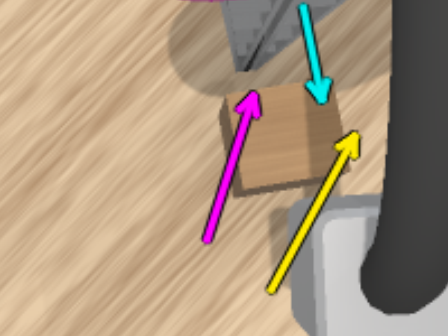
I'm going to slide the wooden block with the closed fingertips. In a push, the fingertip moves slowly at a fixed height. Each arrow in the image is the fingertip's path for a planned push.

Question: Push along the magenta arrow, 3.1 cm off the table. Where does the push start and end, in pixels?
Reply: From (207, 240) to (253, 95)

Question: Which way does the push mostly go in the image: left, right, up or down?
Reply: up

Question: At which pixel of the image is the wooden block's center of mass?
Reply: (280, 141)

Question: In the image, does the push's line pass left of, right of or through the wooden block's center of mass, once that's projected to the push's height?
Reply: Left of it

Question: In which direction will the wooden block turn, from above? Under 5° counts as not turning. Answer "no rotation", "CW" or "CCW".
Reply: CW
